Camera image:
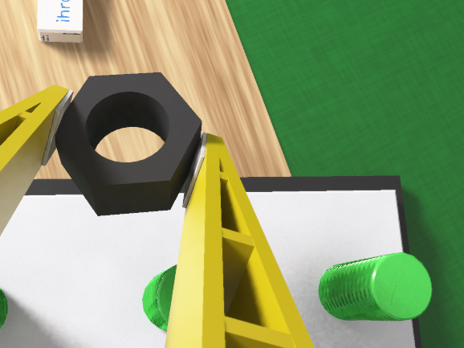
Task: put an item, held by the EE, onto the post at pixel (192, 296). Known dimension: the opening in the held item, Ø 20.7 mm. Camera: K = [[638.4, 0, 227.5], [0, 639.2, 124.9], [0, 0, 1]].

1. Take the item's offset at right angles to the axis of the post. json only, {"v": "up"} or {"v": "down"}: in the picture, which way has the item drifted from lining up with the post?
{"v": "up"}
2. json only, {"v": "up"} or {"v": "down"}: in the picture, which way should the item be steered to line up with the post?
{"v": "down"}
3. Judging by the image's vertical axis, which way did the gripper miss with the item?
Up
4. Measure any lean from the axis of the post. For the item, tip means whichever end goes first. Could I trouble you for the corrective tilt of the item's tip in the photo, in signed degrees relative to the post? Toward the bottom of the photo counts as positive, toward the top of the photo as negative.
-16°
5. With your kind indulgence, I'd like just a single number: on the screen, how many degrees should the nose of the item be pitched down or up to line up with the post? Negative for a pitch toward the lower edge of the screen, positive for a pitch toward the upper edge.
+16°
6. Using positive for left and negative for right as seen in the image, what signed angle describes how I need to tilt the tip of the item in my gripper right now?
7°
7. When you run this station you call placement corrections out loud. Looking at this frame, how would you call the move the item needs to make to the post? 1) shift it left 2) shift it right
2
